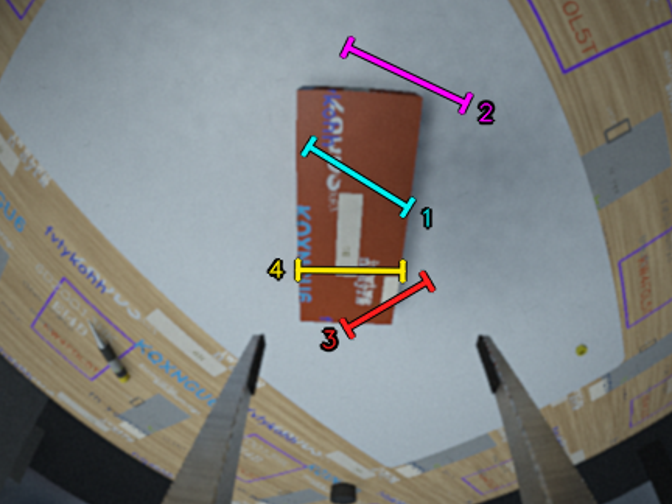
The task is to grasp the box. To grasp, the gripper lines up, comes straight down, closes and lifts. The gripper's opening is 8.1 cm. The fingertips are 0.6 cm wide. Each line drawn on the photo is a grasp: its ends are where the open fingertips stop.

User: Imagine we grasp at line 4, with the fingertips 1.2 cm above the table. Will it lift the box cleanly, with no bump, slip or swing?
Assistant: Yes
